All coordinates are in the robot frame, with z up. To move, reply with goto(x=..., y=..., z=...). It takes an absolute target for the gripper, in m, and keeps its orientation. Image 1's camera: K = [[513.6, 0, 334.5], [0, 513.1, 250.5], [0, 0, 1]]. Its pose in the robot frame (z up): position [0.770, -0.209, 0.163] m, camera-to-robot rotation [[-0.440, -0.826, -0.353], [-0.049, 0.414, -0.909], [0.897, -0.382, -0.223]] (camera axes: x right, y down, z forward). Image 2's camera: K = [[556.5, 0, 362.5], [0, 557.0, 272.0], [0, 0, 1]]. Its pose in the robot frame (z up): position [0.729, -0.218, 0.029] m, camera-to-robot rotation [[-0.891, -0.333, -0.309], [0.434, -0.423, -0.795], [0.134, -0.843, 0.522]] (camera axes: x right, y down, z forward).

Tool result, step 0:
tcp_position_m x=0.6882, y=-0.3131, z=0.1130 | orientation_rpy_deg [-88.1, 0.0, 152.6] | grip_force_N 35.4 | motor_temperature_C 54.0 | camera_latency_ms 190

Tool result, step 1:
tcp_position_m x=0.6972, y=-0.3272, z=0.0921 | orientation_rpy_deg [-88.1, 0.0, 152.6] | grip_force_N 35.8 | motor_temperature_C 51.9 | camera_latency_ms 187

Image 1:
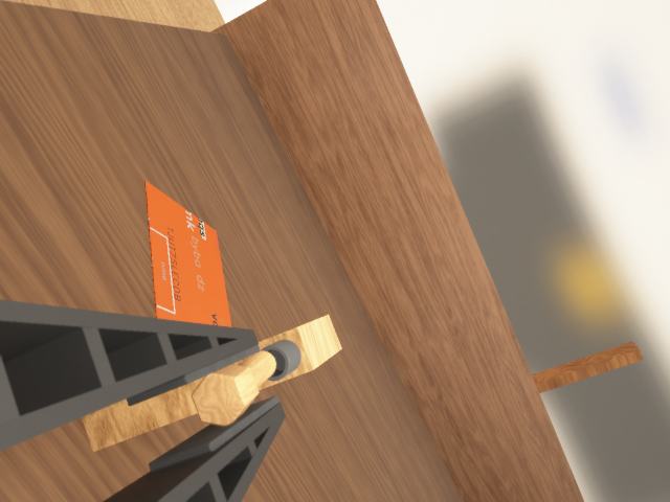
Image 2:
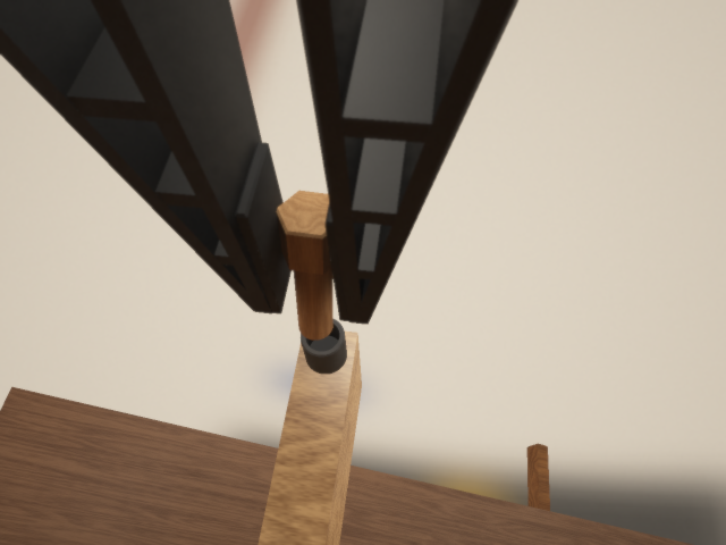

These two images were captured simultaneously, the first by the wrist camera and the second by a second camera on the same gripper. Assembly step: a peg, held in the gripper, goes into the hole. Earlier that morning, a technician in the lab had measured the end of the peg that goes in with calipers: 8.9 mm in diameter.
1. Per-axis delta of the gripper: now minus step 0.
x=0.0090, y=-0.0141, z=-0.0209
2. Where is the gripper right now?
x=0.6972, y=-0.3272, z=0.0921
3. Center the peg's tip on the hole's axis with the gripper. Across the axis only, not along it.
goto(x=0.6962, y=-0.3267, z=0.0926)
